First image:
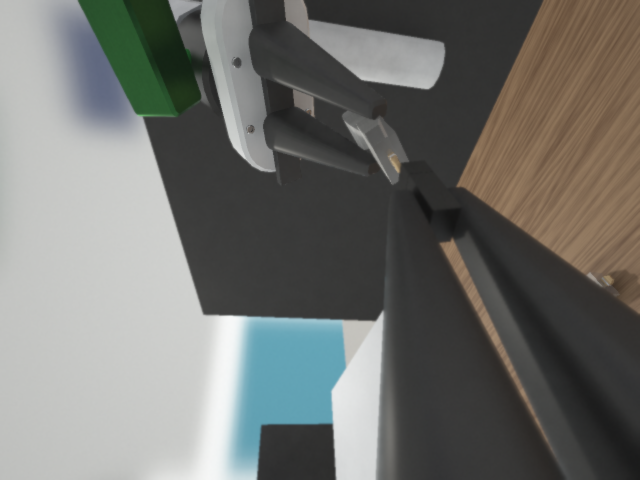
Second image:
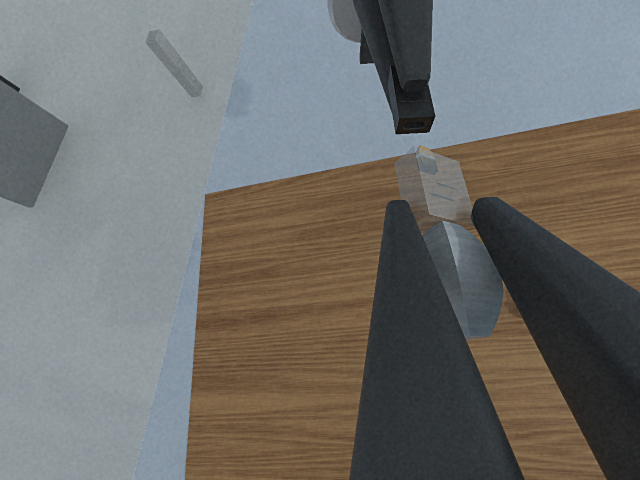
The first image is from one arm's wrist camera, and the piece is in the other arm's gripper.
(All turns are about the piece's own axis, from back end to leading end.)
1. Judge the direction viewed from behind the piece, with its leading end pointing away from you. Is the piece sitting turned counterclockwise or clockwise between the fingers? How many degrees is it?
29 deg clockwise

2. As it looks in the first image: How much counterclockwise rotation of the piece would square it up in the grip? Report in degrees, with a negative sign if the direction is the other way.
-29

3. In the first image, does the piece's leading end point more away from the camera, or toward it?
Toward
